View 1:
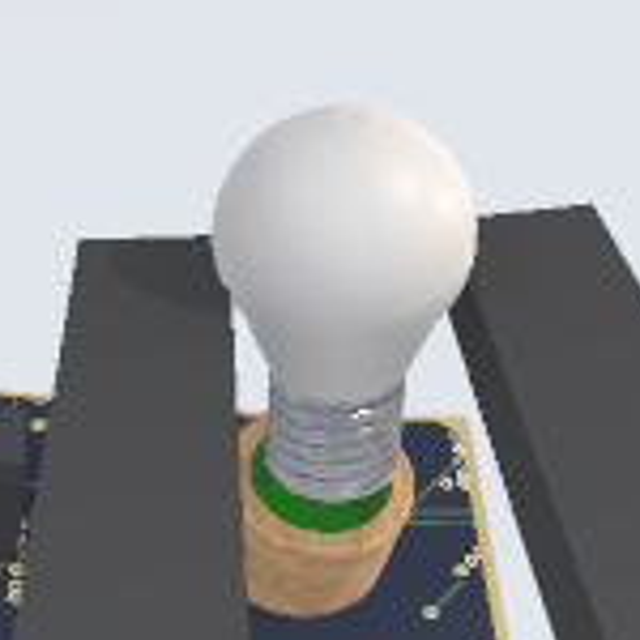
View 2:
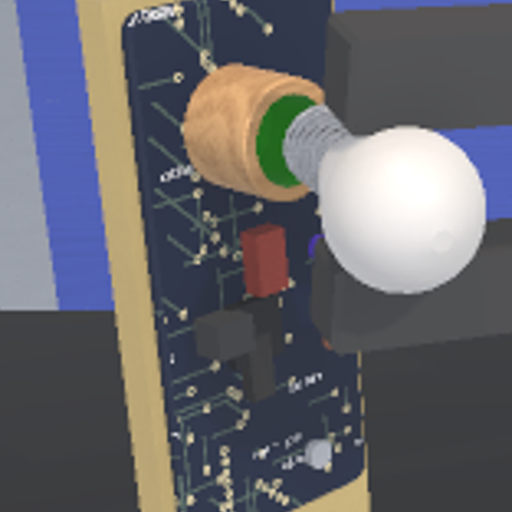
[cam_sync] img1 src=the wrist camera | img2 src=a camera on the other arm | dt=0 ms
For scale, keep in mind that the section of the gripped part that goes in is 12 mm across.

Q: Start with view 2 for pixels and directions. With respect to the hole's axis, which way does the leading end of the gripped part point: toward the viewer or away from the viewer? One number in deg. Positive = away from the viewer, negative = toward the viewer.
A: 14

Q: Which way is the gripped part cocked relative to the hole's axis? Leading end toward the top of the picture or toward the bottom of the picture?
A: Up

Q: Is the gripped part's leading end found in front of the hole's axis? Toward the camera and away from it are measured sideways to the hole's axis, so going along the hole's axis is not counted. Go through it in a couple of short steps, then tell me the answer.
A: View 2: leading end at (319, 142), hole at (291, 140)
View 1: leading end at (332, 463), hole at (321, 474)
Let g be the gap along the axis, d the offset away from view 2's camera, and s the offset downward in view 2
s ≈ -0.7 mm
In view 2 it looks 3.9 mm out along the axis: 0.68 g + 0.73 d = 3.9
In view 1 it looks 1.3 mm out along the axis: 0.57 g - 0.82 d + 0.04 s = 1.3
Solving: g = 4.3 mm, d = 1.4 mm
Answer: No

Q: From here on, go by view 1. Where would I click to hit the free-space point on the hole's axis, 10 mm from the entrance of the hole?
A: (343, 415)

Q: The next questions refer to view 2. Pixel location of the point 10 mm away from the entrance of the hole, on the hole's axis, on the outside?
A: (340, 152)

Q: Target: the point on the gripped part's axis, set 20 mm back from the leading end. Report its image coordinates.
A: (384, 194)

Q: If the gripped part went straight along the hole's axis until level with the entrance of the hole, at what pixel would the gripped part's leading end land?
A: (299, 137)

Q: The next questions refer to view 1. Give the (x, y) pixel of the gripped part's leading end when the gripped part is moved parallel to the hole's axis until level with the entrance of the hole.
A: (323, 487)

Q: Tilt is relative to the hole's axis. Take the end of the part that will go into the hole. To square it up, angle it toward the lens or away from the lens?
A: Away from the lens

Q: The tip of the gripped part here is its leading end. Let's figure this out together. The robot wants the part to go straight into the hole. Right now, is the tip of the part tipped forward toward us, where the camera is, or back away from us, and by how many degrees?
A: Forward toward us, 14 degrees.
